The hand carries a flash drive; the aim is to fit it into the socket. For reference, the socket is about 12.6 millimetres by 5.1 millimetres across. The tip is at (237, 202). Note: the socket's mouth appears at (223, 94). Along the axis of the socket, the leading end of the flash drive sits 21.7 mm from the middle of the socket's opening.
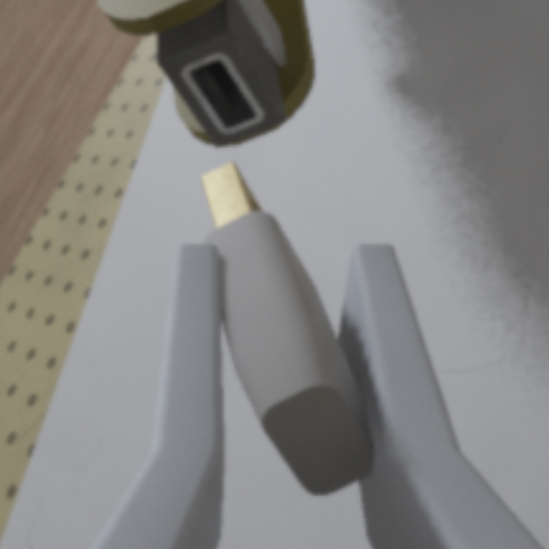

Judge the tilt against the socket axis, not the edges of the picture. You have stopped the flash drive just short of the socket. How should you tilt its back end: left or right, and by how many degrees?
Left, 8°

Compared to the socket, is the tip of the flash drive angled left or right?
Left.

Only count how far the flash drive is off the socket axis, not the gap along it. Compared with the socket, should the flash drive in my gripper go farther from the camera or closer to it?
It should go farther from the camera.

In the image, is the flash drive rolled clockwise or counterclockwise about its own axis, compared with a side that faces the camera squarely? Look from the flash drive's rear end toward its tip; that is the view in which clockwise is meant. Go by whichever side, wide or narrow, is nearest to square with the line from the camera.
Counterclockwise

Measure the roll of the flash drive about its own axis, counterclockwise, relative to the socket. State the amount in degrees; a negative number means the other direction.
-2

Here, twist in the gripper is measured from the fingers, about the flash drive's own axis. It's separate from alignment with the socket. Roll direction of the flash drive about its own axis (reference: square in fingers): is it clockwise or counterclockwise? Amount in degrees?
26° counterclockwise

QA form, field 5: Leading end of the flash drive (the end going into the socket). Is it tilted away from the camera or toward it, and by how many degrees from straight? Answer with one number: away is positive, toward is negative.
10°

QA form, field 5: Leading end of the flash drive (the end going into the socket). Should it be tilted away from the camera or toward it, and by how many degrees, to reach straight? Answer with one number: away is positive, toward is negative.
-10°

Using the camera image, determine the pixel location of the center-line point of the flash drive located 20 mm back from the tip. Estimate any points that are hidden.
(278, 320)

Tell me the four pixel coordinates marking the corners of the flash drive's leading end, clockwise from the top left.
(199, 176), (233, 159), (273, 227), (241, 243)

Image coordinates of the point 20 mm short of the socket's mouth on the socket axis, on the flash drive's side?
(236, 201)

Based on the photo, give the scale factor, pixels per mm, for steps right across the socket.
7.1

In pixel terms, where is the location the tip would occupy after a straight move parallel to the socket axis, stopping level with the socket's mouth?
(223, 85)

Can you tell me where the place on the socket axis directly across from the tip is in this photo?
(237, 211)

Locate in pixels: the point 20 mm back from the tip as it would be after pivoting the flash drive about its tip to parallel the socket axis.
(254, 347)
